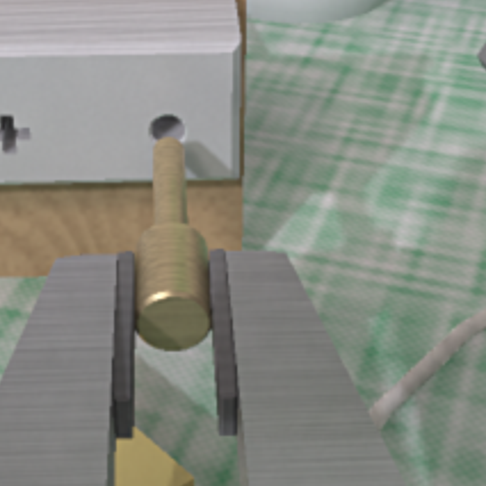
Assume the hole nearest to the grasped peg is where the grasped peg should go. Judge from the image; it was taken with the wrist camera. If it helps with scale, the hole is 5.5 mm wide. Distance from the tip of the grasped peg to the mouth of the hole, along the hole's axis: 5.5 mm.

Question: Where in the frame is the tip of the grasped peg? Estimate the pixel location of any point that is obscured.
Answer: [168, 148]

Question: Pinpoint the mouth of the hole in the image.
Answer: [168, 131]

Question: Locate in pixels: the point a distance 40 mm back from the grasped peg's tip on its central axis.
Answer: [172, 304]

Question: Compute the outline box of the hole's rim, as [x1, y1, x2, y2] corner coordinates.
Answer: [151, 116, 184, 146]

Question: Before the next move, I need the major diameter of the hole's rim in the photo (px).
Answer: 34 px

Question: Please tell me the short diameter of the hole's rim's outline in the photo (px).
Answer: 29 px

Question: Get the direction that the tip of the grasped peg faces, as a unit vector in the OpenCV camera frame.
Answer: [-0.05, -0.60, 0.80]

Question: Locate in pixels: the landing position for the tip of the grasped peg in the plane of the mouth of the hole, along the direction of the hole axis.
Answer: [168, 131]
